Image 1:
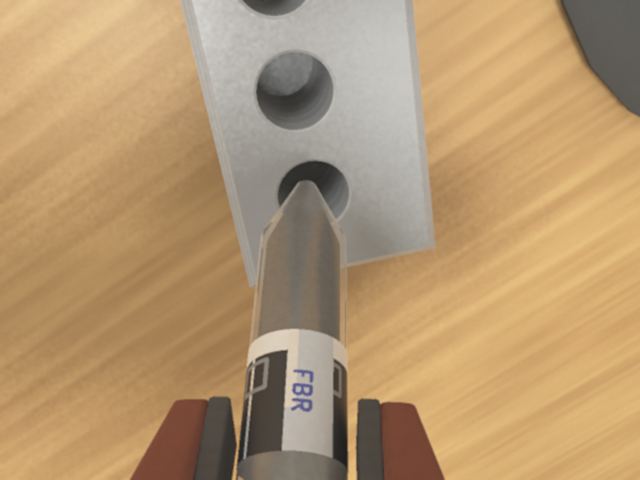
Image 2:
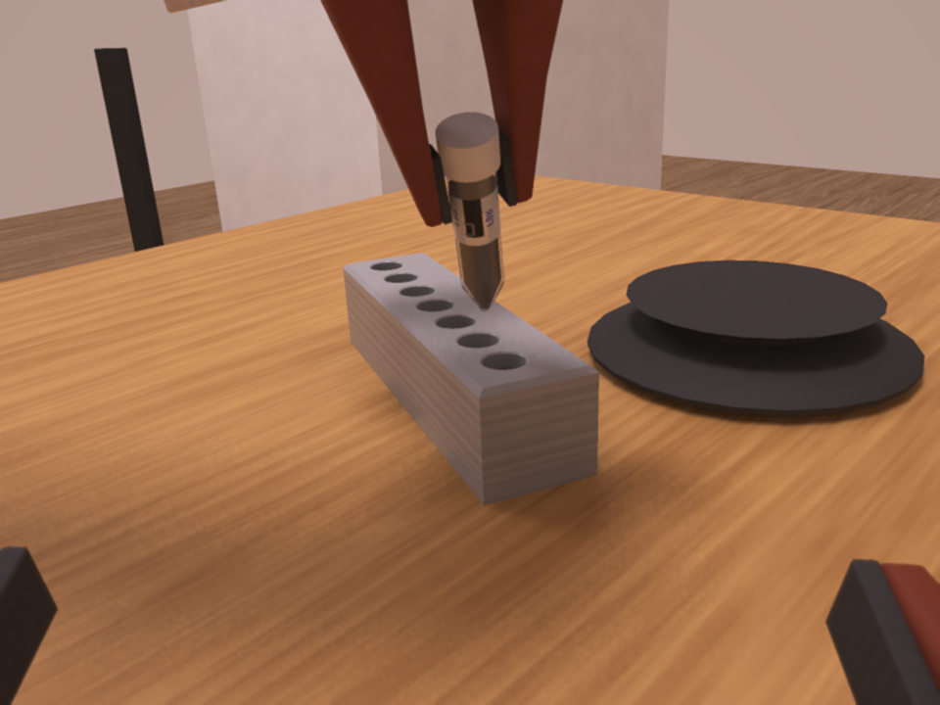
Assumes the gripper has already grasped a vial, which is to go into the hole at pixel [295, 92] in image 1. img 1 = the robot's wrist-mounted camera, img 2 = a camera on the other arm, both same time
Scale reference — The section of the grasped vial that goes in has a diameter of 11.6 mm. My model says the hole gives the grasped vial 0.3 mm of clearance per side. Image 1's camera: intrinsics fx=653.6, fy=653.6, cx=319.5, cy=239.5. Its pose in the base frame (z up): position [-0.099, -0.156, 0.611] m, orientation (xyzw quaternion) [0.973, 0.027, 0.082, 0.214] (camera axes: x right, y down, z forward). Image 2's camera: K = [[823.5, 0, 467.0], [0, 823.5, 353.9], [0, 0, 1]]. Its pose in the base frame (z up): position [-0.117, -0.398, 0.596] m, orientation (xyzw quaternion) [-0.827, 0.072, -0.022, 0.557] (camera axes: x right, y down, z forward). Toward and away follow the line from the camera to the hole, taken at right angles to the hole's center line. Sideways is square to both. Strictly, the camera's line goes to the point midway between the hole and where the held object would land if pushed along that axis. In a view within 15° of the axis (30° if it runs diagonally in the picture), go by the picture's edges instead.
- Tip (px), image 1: [306, 187]
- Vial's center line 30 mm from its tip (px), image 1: [297, 373]
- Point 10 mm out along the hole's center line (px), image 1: [303, 108]
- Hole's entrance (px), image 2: [478, 339]
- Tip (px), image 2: [485, 308]
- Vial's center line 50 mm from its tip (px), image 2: [469, 154]
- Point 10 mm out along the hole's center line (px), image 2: [476, 306]
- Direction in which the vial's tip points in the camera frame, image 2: [0.09, 0.65, 0.75]
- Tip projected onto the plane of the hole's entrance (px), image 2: [487, 353]
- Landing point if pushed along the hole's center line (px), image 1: [295, 159]

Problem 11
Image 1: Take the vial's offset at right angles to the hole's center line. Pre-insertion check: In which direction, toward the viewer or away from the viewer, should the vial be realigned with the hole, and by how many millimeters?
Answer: Toward the viewer, 10.1 mm

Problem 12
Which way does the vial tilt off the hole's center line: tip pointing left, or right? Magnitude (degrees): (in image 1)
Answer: Right, 17.4 degrees

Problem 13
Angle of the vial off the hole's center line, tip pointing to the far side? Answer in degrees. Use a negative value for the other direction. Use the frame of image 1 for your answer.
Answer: -20.6

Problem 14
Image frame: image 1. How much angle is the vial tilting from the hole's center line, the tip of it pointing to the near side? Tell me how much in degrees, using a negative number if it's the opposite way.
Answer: 20.6
